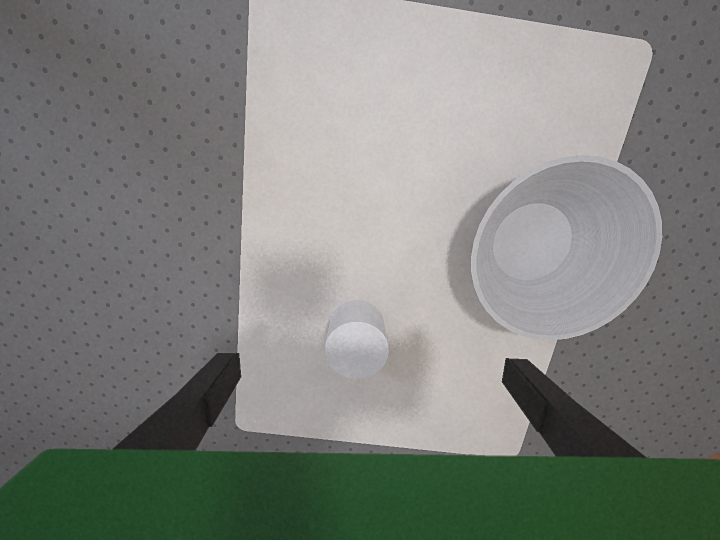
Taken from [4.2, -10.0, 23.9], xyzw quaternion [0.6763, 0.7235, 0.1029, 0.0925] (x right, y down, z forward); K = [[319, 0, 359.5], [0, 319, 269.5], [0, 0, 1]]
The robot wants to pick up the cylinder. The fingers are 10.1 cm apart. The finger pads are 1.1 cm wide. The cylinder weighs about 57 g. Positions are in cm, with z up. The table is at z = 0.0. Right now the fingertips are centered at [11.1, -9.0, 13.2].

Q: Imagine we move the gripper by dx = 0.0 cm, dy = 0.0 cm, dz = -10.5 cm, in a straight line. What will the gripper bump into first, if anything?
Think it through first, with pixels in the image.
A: Path of the gripper's tip: [372, 367] to [366, 282]
Height above the table: 13.2 cm to 2.7 cm
Nothing is in the way.
Answer: Nothing

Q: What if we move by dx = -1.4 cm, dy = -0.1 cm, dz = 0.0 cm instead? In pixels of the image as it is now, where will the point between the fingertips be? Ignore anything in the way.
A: [373, 333]

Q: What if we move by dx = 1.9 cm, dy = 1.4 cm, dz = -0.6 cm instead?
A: [400, 401]

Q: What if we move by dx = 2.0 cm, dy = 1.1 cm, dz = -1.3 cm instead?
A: [391, 391]

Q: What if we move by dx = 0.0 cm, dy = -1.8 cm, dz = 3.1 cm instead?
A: [316, 424]

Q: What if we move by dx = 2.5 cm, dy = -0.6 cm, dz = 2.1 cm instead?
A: [353, 465]

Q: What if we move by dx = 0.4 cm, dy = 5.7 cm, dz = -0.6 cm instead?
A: [510, 375]

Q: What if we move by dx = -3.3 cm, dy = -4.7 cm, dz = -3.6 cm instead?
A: [274, 254]

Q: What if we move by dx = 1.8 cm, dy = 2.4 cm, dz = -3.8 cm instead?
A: [412, 358]
